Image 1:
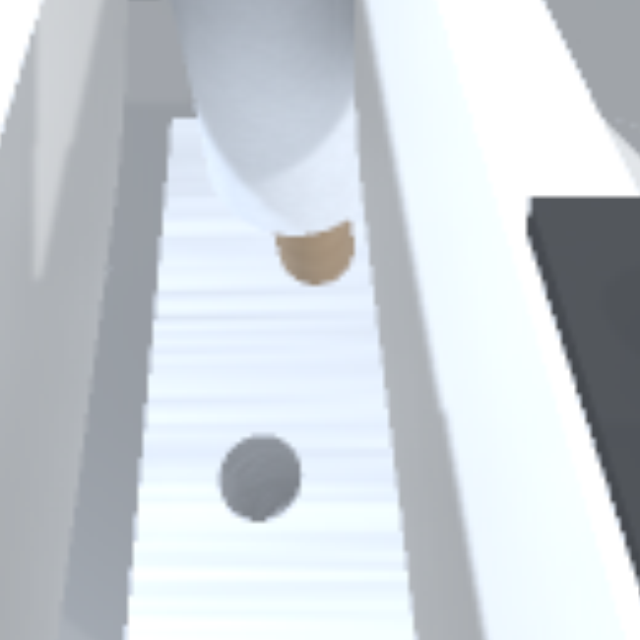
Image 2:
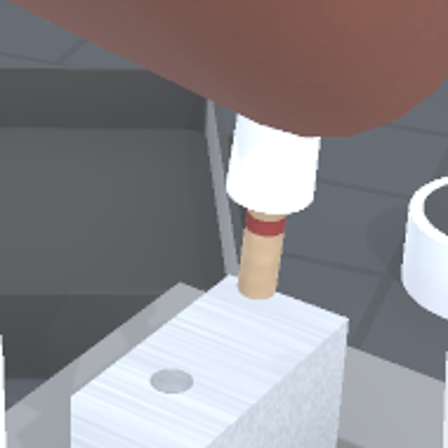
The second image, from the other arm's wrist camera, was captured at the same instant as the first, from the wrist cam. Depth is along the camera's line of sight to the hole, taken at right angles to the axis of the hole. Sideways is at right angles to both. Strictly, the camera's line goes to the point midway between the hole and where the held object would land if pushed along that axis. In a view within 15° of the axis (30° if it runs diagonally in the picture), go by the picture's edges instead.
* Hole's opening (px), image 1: [260, 477]
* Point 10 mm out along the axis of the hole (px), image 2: [173, 323]
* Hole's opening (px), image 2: [171, 381]
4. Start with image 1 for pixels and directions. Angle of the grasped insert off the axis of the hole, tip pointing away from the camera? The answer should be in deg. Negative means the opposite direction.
2
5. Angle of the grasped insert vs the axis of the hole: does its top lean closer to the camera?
Yes
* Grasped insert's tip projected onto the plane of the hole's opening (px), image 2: [252, 353]
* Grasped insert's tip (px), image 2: [256, 289]
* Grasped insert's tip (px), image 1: [316, 249]
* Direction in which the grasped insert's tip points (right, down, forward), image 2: [-0.11, 0.84, 0.53]
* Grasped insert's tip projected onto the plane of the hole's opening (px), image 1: [338, 308]
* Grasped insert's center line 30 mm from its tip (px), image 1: [278, 55]
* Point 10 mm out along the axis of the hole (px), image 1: [235, 433]
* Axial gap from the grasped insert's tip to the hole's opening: 11.3 mm
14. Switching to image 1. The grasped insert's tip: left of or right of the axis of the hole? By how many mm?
Right, 10.9 mm
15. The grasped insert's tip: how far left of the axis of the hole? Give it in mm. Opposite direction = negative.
-10.9
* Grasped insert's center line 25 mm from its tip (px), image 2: [276, 140]
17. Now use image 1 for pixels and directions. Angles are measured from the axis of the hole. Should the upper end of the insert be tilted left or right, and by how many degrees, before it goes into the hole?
Left, 4 degrees
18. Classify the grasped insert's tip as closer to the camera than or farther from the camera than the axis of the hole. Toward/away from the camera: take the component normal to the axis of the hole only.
Farther
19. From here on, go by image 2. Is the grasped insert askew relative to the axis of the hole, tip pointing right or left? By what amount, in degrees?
Left, 3 degrees
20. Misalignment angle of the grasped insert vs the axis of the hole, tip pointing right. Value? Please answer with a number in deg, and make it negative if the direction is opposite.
-3
